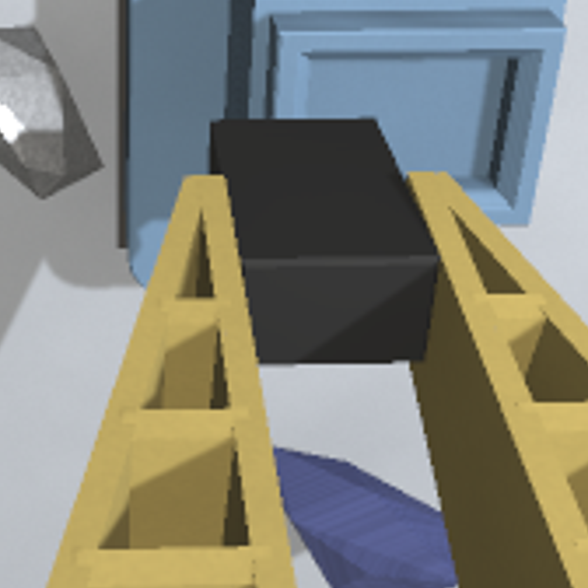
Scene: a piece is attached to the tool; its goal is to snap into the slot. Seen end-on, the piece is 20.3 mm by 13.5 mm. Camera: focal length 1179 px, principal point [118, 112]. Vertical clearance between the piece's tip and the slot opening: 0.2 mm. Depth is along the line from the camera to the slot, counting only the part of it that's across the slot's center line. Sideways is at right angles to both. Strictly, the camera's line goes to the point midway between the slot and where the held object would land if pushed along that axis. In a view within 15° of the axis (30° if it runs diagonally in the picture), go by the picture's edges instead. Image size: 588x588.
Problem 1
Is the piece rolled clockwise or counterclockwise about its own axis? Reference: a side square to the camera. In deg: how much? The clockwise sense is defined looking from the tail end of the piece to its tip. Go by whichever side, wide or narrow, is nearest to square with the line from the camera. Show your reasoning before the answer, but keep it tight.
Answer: Across its tip, its midline runs from [212, 165] to [364, 163]
Square to the camera, that would run from [215, 186] to [362, 142]
So it's rolled about 19° clockwise
Answer: Clockwise, 19°

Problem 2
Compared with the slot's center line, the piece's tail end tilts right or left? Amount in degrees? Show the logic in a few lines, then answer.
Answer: Tip at [288, 164]
30 mm back along its center line: [334, 311]
If it were straight, that would be at [334, 311]
The difference has a component of 0.1 px left
At about 9.79 px/mm, that's 0.1 / 9.79 = 0.0 mm
Its tail end leans asin(0.0 / 30) = 0° that way
Answer: 0°

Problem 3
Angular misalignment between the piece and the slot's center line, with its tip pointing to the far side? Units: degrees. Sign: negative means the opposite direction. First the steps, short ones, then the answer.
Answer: Tip at [288, 164]
30 mm back along its center line: [334, 311]
If it were straight, that would be at [334, 311]
The difference has a component of 0.3 px to the near side
At about 7.81 px/mm, that's 0.3 / 7.81 = 0.0 mm
Its tail end leans asin(0.0 / 30) = 0° that way
Answer: 0
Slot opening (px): [410, 134]
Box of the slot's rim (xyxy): [301, 64, 525, 201]
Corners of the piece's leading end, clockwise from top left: [214, 121], [369, 119], [359, 205], [210, 207]
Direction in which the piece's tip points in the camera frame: [-0.03, -0.46, 0.89]
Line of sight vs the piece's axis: 32°
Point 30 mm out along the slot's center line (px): [483, 276]
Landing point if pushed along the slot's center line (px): [288, 163]
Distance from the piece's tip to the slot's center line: 15.5 mm
